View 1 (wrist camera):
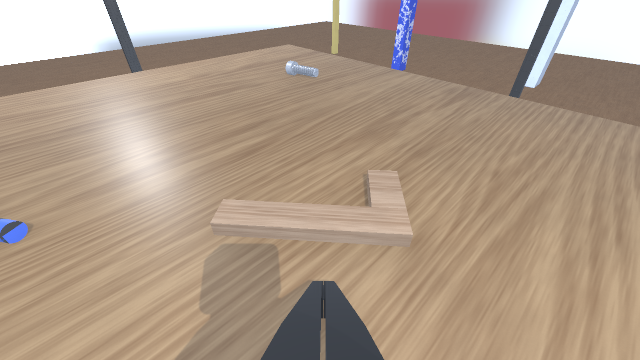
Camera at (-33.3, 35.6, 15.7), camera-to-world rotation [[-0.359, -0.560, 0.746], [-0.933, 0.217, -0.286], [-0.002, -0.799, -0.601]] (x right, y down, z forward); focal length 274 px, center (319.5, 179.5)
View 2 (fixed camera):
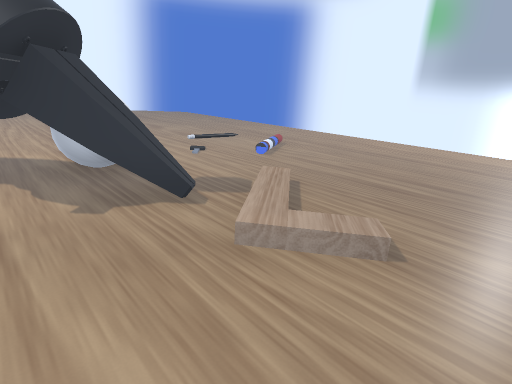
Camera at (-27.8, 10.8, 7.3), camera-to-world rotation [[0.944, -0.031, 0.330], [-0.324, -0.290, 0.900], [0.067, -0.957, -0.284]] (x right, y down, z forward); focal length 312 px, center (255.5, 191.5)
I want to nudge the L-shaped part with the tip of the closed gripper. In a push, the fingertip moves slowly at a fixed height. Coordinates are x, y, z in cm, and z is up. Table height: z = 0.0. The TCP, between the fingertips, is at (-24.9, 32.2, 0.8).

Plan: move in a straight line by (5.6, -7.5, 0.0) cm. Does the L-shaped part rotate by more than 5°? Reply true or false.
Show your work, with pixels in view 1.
The push goes from (323, 289) to (383, 200).
In view 1, it goes mostly up.
The center of mass is at (331, 213).
The push's line passes right of the center of mass.
Pushing up, right of the center of mass, turns it counterclockwise.
Answer: true
